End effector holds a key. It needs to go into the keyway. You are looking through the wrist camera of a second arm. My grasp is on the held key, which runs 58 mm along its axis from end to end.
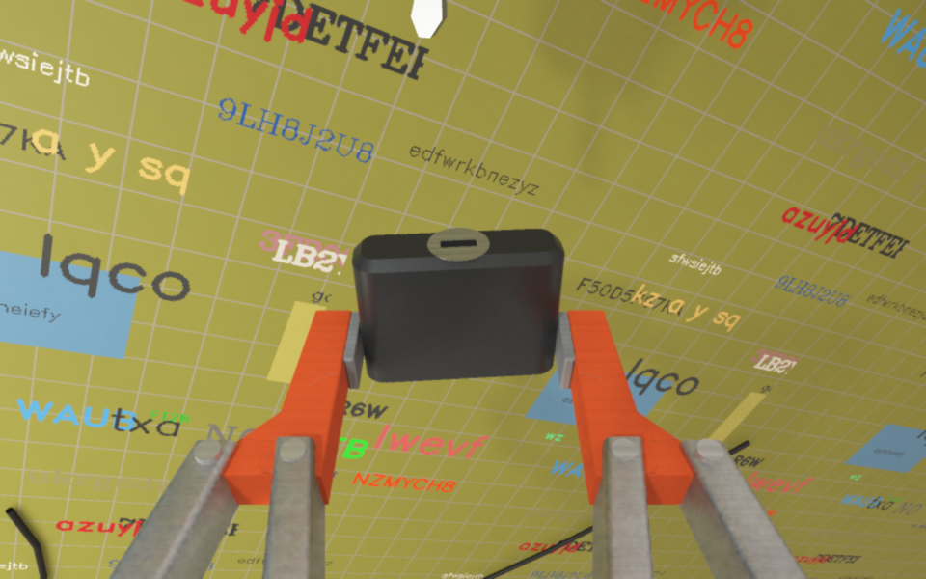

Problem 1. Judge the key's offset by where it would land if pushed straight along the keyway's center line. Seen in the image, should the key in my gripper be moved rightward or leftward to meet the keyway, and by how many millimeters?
Rightward, 4.8 mm
